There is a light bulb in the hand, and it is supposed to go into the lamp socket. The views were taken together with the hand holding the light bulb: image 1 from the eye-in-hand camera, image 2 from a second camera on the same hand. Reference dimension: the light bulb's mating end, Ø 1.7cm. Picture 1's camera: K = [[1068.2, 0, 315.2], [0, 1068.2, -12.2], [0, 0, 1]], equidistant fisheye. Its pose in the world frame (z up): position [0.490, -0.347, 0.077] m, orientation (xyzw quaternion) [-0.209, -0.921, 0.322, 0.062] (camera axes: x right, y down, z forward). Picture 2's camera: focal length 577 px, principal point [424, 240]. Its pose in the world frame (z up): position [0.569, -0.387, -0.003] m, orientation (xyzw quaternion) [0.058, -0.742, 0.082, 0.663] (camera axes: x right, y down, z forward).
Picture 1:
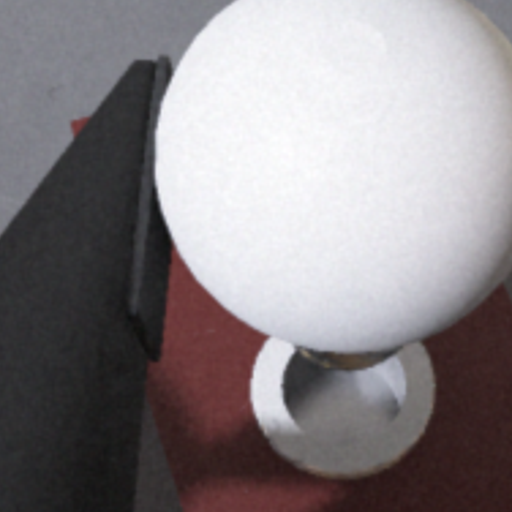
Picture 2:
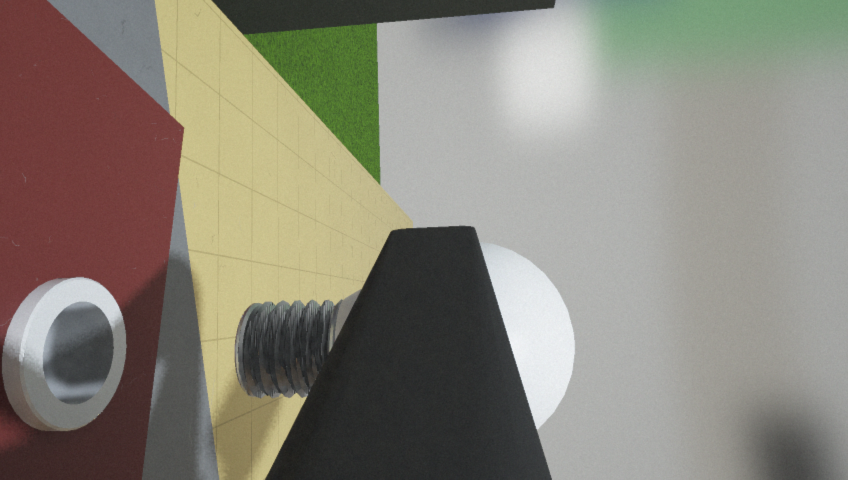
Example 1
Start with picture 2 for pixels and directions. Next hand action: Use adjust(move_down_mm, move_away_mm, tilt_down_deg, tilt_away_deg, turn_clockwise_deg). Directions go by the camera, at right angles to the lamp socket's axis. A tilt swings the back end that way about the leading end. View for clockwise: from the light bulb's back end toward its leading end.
adjust(-0.3, -0.4, 0, 0, 0)
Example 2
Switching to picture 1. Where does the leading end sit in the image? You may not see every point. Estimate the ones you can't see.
[348, 308]
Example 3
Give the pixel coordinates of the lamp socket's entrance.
[343, 385]
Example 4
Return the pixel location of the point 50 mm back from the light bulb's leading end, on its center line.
[352, 84]
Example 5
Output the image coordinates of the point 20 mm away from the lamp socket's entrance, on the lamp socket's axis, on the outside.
[343, 342]
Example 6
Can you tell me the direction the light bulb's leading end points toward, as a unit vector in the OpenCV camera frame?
[0.02, 0.62, 0.79]
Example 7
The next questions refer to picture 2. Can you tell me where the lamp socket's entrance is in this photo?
[81, 352]
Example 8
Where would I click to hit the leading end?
[253, 349]
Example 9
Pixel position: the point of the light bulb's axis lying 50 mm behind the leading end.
[540, 342]
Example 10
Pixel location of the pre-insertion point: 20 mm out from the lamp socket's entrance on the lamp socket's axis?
[185, 349]
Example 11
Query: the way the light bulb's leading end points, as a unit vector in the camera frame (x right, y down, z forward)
[-0.99, 0.04, 0.11]
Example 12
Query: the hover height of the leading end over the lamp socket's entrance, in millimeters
32.4 mm
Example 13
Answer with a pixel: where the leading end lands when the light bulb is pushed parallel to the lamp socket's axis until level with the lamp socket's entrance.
[82, 353]
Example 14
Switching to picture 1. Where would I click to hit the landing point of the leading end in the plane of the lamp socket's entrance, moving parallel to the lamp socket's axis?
[346, 385]
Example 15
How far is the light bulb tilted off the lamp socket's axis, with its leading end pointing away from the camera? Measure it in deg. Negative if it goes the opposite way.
0
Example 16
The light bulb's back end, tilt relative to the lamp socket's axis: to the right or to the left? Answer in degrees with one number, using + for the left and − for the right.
0
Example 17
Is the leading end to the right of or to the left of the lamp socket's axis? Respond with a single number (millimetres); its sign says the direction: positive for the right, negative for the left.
0.5
